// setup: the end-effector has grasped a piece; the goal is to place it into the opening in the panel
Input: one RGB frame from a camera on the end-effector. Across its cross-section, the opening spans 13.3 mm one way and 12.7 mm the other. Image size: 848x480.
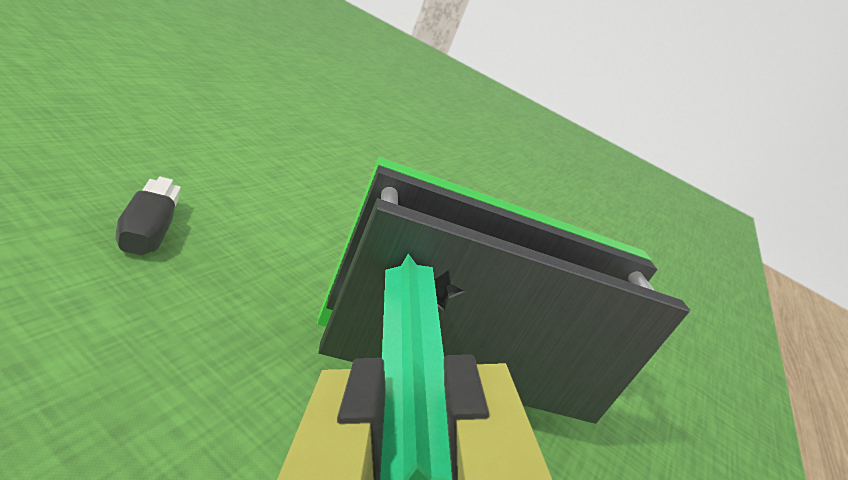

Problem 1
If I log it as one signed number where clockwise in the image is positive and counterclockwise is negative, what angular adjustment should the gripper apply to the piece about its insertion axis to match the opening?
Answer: 24.1°
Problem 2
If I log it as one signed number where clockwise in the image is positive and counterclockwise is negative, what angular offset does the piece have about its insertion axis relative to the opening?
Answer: -24.1°
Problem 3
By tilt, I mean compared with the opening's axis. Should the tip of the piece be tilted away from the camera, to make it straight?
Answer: No
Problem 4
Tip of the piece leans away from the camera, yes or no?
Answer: Yes
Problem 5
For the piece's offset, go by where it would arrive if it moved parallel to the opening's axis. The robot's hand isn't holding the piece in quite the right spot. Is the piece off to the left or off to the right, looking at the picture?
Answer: It's off to the left.
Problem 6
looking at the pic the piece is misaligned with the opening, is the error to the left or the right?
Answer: to the left
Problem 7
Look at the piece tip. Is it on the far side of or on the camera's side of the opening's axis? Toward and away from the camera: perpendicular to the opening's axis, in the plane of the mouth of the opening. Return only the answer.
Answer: camera's side
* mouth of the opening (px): (438, 291)
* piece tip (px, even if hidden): (409, 274)
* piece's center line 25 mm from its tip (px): (411, 329)
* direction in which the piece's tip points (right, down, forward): [-0.04, -0.45, 0.89]
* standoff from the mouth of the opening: 2 mm
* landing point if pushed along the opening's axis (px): (409, 270)
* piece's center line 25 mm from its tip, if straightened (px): (412, 335)
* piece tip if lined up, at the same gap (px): (438, 294)
